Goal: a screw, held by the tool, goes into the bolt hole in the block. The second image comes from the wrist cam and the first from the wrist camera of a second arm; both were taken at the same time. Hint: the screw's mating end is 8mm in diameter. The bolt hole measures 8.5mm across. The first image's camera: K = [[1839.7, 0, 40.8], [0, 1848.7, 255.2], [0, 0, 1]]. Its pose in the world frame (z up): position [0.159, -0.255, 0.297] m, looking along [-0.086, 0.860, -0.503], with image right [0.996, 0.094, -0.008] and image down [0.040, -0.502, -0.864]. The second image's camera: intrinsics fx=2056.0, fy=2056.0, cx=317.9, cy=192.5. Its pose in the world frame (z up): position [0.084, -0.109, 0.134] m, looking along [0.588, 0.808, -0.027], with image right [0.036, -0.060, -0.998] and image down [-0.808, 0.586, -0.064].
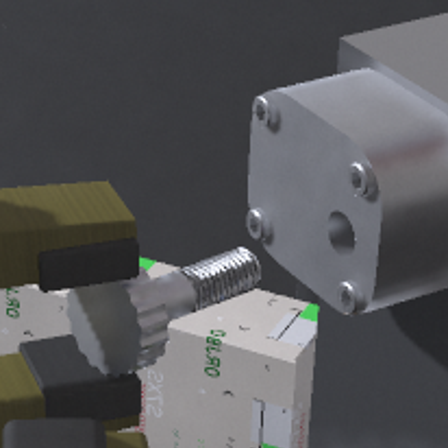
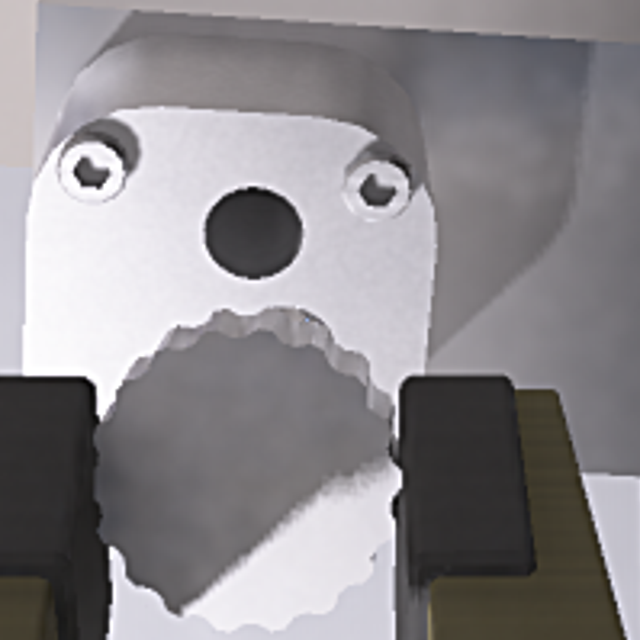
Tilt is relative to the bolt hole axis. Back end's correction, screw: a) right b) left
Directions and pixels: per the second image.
a
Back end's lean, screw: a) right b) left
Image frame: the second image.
b
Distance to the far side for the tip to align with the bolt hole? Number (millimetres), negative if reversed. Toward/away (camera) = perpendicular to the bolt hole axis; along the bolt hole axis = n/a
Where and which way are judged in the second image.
-2.2
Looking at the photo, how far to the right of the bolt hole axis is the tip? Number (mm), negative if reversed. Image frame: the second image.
3.2
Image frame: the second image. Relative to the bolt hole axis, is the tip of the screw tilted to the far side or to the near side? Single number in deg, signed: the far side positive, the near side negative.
12
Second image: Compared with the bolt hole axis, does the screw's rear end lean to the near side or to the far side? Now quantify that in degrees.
Near side, 12°
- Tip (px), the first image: (246, 268)
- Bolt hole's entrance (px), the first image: (341, 234)
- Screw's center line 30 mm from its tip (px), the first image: (118, 315)
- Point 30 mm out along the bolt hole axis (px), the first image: (196, 274)
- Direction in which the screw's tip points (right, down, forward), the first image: [0.77, -0.26, 0.58]
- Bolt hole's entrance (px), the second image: (253, 233)
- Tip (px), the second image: (286, 354)
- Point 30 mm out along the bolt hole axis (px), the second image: (241, 396)
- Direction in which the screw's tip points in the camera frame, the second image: [0.06, -0.16, 0.99]
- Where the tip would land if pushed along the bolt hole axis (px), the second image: (289, 258)
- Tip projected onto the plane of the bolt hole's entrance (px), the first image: (333, 244)
